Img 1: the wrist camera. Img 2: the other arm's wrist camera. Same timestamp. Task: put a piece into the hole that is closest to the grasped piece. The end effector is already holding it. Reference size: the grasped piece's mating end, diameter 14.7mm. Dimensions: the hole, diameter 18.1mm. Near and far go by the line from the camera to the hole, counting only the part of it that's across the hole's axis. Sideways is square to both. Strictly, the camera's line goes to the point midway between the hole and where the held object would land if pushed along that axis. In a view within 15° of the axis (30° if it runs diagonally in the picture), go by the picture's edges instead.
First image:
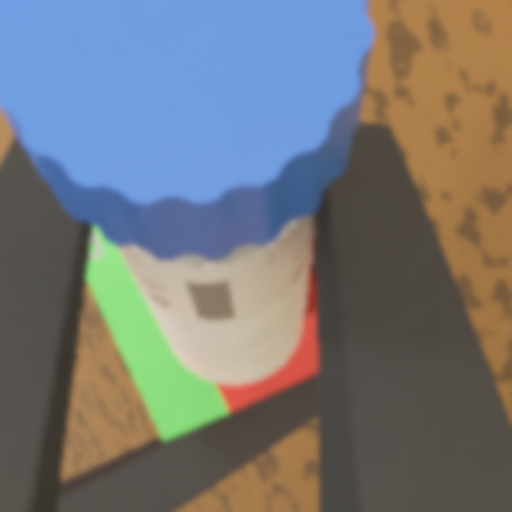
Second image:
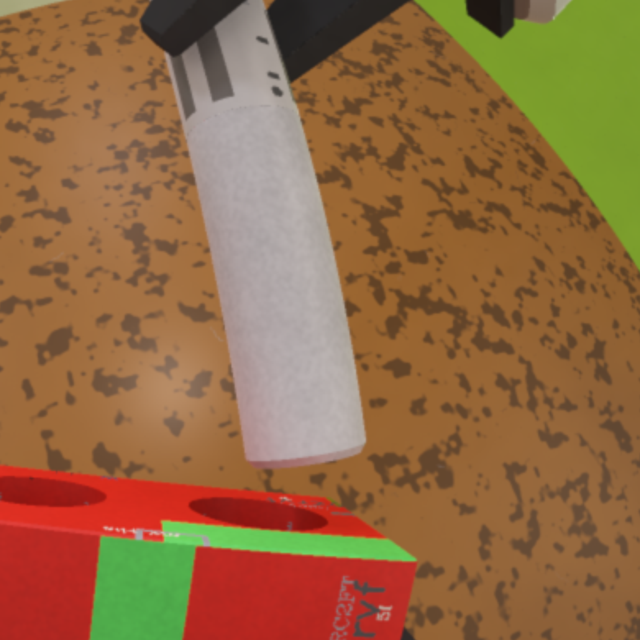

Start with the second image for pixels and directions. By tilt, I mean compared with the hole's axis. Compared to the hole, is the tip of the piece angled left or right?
Right.
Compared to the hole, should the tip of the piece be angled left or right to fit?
Left.
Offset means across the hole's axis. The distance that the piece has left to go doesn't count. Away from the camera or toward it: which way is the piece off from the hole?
toward
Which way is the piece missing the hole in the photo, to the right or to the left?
It's missing it to the right.
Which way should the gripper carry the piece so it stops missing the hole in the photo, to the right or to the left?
It should carry it to the left.
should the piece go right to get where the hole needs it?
no
